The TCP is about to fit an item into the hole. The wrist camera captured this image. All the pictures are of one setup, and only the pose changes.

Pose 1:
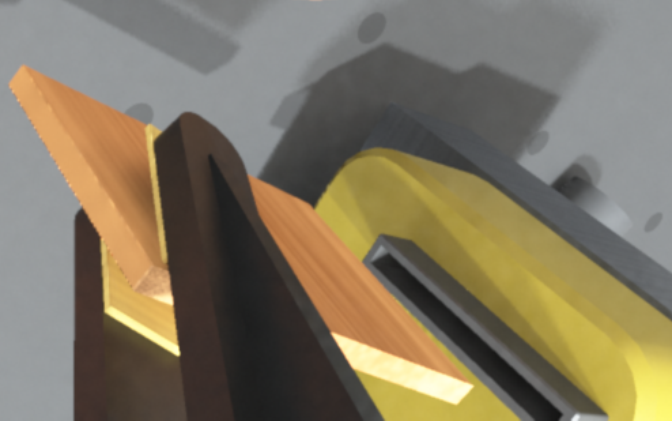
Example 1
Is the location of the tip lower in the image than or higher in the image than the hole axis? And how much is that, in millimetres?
Higher, 3.5 mm
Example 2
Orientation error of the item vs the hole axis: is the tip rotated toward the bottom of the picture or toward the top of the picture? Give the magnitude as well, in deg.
Down, 8 degrees
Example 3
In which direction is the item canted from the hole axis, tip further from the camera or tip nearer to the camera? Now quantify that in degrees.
Further, 3 degrees
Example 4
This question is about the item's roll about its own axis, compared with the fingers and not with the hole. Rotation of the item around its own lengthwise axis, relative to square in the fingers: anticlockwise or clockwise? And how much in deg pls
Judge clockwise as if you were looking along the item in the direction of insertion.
Anticlockwise, 13 degrees
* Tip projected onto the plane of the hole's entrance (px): x=459, y=308

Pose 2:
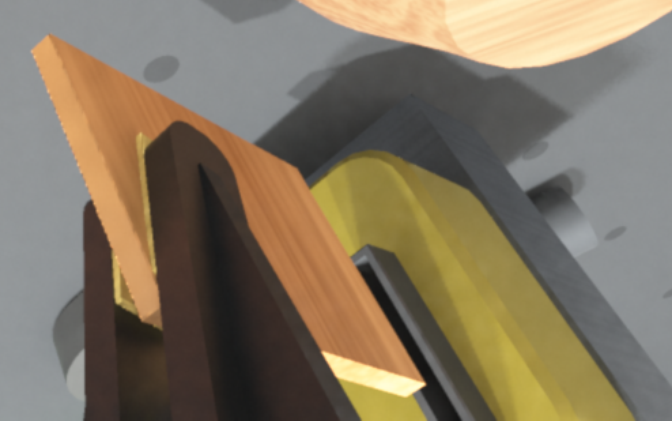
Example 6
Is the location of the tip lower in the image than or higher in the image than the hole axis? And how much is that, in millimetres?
Higher, 10.5 mm
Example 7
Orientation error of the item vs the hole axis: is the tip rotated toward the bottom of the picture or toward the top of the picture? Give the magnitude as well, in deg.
Down, 3 degrees
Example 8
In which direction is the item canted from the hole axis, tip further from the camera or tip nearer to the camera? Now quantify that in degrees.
Further, 5 degrees
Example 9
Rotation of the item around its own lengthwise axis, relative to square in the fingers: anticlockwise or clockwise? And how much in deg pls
0 degrees
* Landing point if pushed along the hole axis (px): x=427, y=298

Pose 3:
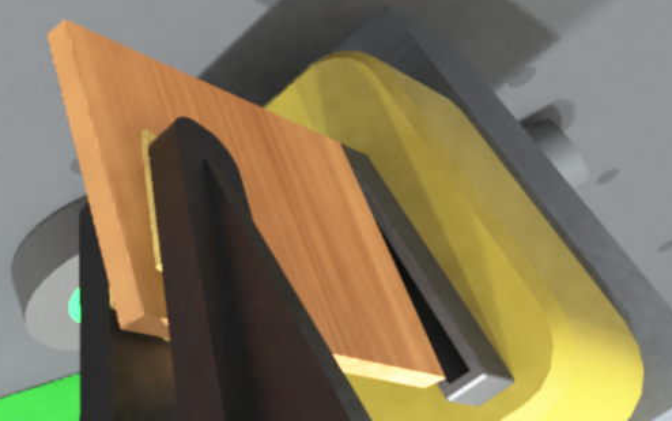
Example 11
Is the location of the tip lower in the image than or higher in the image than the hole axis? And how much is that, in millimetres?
Higher, 0.2 mm
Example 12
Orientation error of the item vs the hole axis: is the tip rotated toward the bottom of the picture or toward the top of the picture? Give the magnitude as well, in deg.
0 degrees
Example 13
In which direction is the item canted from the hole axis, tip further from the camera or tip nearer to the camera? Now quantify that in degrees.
0 degrees
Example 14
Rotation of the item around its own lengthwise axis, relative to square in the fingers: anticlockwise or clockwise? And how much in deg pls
Clockwise, 8 degrees
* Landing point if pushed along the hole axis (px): x=387, y=258

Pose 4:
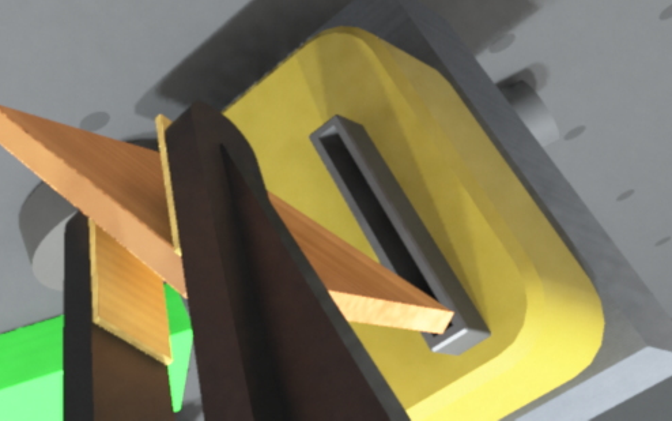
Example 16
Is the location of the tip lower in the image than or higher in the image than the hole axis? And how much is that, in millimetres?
Lower, 5.9 mm
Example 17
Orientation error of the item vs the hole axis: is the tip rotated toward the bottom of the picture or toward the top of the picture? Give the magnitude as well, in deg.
Up, 1 degree
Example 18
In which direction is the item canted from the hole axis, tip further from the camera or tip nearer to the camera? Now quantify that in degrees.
Further, 2 degrees
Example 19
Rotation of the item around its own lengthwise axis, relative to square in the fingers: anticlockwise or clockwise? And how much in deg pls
Anticlockwise, 24 degrees
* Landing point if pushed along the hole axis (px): x=382, y=261

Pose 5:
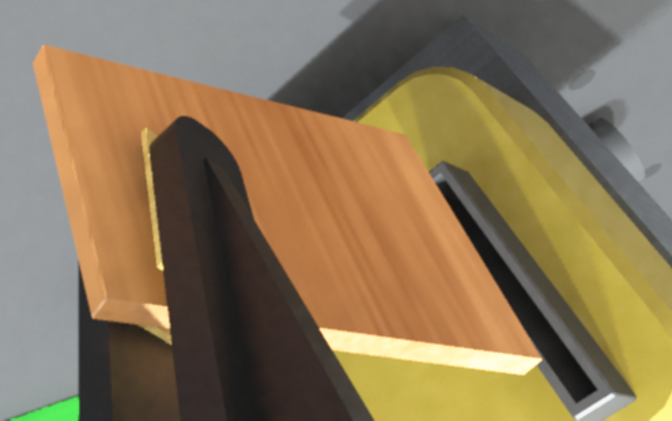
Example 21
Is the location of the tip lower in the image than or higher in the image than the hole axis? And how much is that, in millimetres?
Higher, 3.1 mm
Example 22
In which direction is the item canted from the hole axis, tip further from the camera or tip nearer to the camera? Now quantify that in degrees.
Nearer, 17 degrees
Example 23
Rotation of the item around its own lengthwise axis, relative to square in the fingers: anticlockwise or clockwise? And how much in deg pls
Clockwise, 1 degree
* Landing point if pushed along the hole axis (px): x=522, y=264

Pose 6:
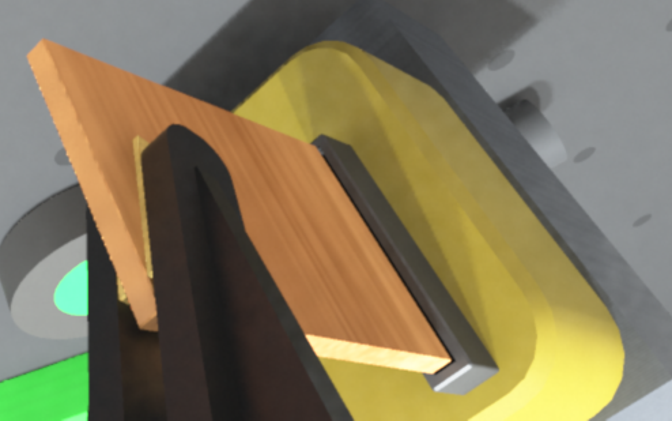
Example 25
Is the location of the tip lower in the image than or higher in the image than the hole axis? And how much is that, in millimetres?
0.0 mm
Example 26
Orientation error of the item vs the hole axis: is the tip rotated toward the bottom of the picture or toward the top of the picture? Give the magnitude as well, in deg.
0 degrees
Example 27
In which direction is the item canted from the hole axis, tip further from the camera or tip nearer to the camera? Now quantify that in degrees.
0 degrees
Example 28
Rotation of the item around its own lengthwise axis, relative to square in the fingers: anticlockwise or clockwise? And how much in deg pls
0 degrees
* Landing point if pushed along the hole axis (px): x=372, y=251

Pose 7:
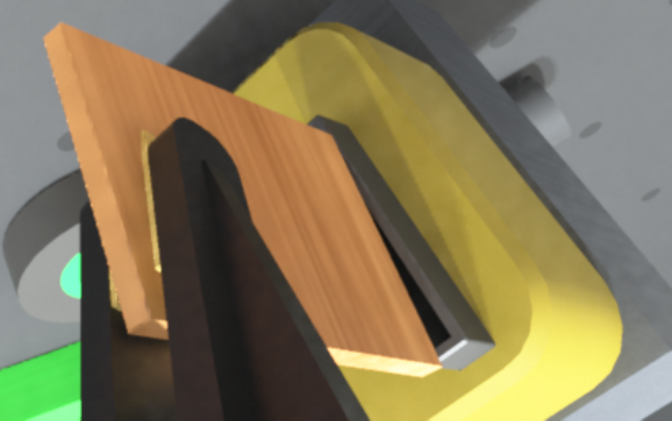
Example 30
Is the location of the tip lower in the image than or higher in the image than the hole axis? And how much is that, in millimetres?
Lower, 2.3 mm
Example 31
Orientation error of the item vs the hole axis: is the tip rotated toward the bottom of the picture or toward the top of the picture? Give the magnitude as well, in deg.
Down, 1 degree
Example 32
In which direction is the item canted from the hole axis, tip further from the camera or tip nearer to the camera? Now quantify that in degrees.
Further, 1 degree
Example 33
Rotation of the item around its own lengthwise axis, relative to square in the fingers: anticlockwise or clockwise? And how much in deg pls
Clockwise, 7 degrees
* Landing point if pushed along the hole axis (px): x=376, y=247

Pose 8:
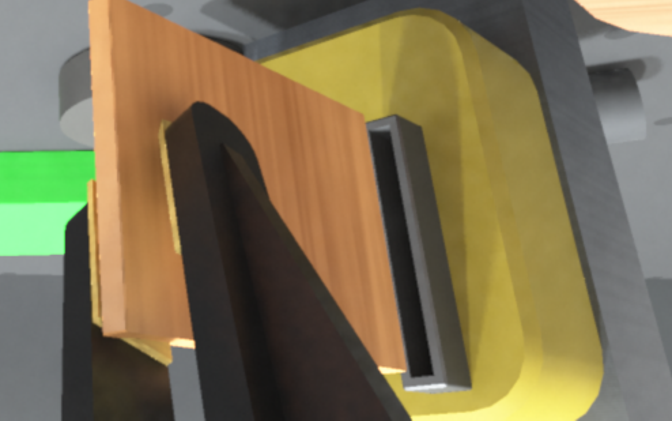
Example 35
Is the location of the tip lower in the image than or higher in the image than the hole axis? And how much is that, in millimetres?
0.0 mm
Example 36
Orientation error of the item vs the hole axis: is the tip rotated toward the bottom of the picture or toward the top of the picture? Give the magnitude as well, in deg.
0 degrees
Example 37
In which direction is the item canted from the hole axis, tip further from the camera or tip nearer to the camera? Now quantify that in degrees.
0 degrees
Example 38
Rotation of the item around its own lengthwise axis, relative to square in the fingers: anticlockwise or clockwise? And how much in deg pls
Clockwise, 25 degrees
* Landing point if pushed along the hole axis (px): x=399, y=245
